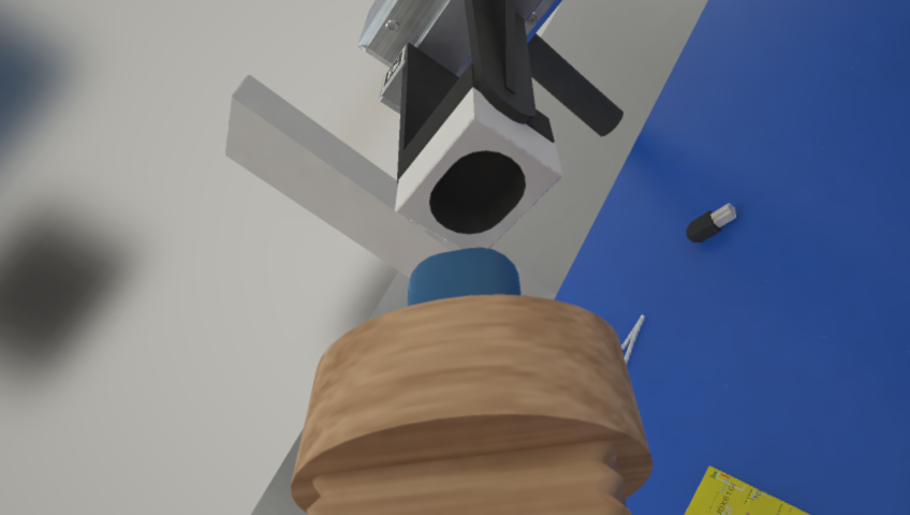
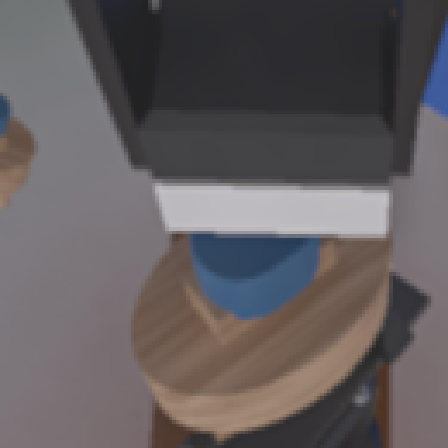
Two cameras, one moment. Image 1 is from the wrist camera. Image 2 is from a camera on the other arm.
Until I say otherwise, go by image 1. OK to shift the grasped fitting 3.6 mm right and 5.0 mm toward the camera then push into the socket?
Not yet. Twist the grasped fitting 41° counterclockwise, as seen from its tail end. Then make that move, and slide it straight in.
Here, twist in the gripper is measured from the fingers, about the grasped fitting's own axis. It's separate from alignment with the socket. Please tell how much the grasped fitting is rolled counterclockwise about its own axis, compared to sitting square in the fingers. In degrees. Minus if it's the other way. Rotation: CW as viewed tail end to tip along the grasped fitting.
13
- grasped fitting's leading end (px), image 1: (463,279)
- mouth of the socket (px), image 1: (476,194)
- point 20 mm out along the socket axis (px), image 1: (479,247)
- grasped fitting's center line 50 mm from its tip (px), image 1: (467,498)
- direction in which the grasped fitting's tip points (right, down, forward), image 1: [0.00, -0.66, 0.75]
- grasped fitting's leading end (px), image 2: (253,226)
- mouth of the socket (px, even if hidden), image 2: (281,157)
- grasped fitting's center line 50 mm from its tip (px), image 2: (270,331)
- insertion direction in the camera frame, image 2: [0.03, -0.45, -0.89]
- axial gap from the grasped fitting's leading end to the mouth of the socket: 24.9 mm
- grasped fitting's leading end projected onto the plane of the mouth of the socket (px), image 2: (242,154)
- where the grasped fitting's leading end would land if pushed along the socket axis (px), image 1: (462,211)
